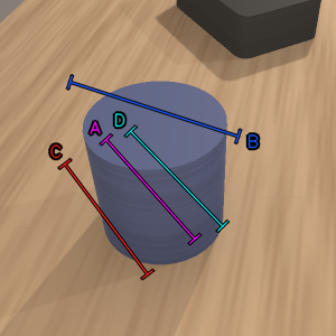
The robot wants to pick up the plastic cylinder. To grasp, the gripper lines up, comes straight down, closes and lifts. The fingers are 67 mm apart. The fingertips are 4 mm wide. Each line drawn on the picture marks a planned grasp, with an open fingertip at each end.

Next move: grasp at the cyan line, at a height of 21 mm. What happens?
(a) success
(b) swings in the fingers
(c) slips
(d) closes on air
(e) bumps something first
a
